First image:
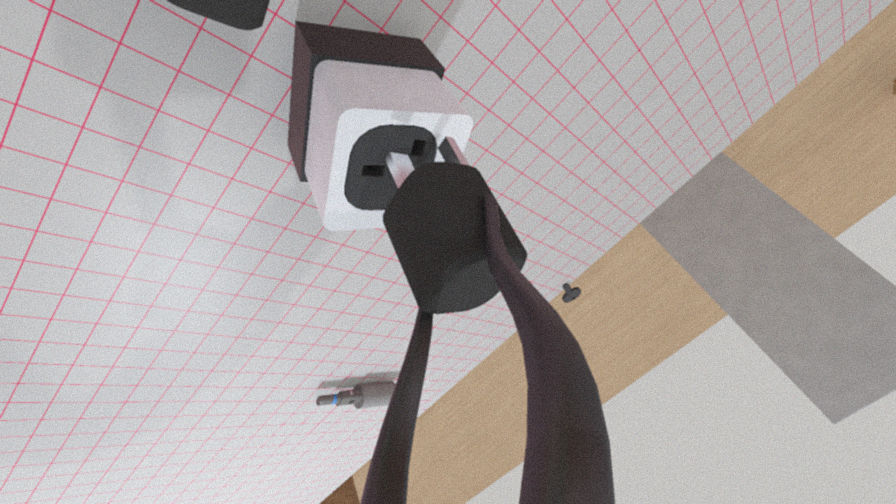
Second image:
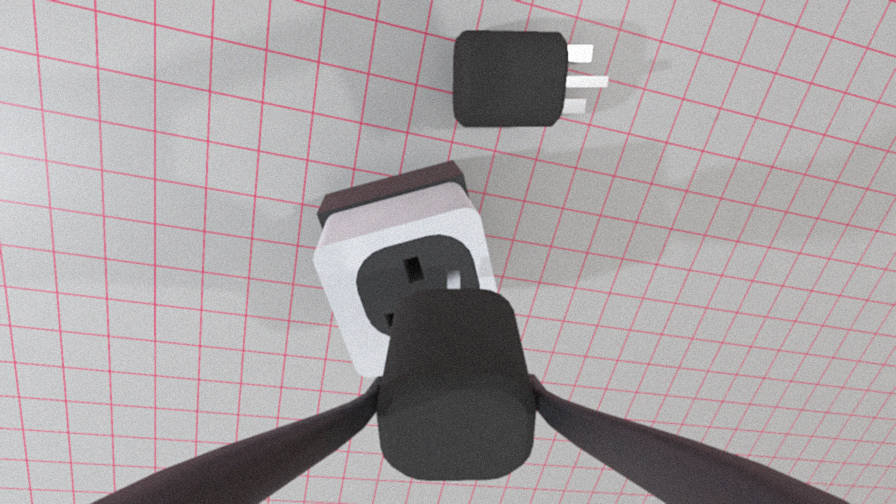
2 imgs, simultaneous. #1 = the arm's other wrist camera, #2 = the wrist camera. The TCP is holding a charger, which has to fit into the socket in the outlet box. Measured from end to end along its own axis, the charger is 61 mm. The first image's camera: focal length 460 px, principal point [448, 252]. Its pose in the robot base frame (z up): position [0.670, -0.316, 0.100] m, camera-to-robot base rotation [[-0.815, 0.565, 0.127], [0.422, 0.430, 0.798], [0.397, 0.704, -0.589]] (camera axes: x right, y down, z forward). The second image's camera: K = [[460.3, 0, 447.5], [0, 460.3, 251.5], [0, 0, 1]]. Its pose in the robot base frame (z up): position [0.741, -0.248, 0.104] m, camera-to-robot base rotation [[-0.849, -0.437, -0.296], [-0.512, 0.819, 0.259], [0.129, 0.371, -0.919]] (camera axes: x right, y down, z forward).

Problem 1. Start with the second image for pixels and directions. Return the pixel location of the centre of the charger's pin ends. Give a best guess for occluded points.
[454, 298]
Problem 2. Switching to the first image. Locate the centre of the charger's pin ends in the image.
[412, 159]
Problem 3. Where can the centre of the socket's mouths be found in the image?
[391, 170]
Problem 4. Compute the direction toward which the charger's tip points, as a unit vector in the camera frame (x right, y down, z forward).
[-0.39, -0.79, 0.47]
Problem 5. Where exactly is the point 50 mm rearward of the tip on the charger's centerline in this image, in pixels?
[463, 261]
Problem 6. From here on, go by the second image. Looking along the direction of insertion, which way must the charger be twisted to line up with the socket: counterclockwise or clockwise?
counterclockwise
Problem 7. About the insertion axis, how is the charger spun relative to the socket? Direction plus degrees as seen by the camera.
CW 12°
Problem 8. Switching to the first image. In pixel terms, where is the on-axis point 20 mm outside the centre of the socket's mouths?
[407, 201]
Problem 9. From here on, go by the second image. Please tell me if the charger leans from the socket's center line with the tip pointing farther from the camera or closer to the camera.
Closer
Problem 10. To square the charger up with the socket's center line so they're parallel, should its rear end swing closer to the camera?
Yes
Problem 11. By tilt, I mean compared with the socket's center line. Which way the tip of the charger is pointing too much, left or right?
It points too much to the right.
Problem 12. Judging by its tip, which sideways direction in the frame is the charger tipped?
Right
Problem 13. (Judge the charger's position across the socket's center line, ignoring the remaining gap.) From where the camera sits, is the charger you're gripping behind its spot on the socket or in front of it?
Behind
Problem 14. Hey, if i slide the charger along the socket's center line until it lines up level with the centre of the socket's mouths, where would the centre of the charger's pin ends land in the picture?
[451, 289]
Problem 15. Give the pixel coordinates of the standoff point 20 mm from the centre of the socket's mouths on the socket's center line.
[424, 316]
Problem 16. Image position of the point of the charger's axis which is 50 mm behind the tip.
[455, 404]
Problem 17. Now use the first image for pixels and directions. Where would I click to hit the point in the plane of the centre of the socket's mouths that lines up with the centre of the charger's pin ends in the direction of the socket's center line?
[405, 148]
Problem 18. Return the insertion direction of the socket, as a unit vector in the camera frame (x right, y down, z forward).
[-0.40, -0.70, 0.59]
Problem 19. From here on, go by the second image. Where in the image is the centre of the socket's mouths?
[419, 288]
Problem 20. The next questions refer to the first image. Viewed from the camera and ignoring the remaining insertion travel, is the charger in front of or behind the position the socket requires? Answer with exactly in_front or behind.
in_front
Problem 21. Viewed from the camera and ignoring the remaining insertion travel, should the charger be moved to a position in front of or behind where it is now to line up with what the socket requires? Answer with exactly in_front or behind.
behind
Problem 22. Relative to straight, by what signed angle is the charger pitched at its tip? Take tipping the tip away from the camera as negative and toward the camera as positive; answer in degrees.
+8°
